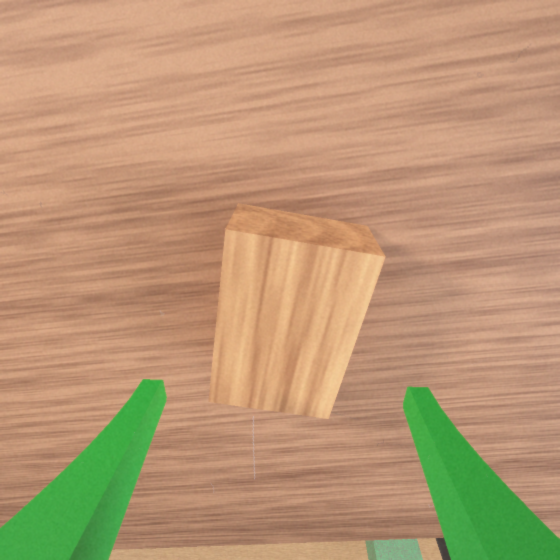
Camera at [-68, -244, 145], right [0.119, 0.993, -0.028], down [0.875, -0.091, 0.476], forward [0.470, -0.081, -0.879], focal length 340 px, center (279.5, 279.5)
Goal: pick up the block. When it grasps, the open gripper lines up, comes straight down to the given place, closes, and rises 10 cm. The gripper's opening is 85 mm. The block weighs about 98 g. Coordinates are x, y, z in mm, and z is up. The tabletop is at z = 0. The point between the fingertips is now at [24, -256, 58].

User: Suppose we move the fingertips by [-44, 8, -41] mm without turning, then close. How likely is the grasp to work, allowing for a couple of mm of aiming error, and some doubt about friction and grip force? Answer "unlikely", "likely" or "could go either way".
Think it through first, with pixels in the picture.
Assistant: Open fingertips: [187, 229] and [401, 233]
Their height above the table: 17 mm
Way in: clear.
The fingers overlap it by 16 mm from their tips.
Width at the pads: 57 mm
Once gripped, the pads press on it head-on.
Weight: about 98 g
Center of mass: [285, 316], 41 mm horizontally from the middle of where it's gripped
The pads can hold that.
Answer: likely

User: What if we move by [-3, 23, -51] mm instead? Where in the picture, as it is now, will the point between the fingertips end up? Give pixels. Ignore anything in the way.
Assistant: [334, 301]
